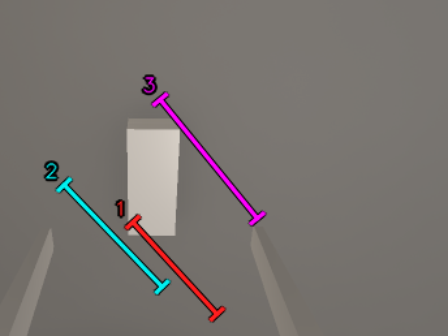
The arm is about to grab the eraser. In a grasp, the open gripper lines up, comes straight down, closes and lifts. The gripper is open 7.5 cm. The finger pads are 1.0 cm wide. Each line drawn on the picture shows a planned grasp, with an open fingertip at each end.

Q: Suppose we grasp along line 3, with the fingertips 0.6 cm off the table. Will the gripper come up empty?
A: Yes
